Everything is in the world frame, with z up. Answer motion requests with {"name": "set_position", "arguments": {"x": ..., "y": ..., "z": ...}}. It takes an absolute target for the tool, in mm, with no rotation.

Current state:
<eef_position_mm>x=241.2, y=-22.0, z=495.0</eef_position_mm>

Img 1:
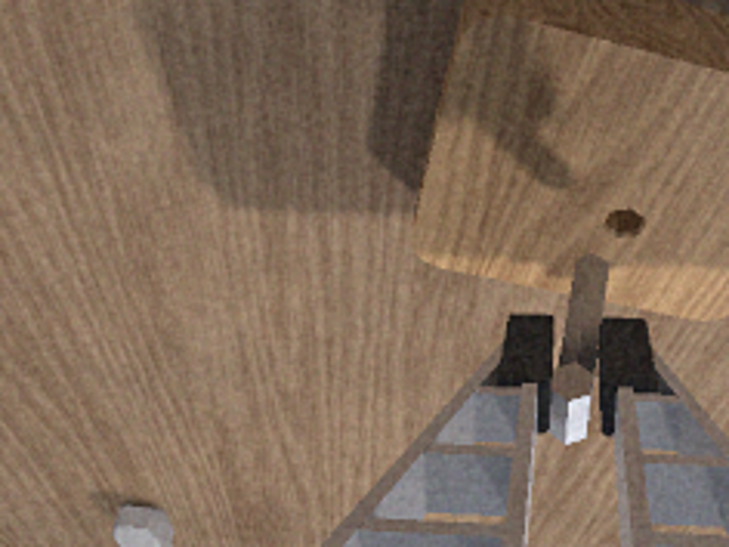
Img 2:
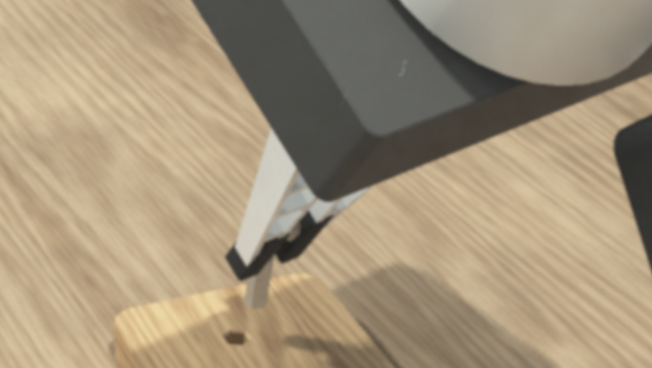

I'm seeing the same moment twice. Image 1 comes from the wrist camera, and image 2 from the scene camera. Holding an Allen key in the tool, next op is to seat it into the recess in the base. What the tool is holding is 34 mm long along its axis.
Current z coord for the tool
495.0
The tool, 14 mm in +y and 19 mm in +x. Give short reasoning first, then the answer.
Now at x=241.2, y=-22.0, z=495.0
Move by x=19.0, y=14.0, z=0.0
x: 241.2 + 19.0 = 260.2
y: -22.0 + 14.0 = -8.0
z: 495.0 + 0.0 = 495.0
=> {"name": "set_position", "arguments": {"x": 260.2, "y": -8.0, "z": 495.0}}
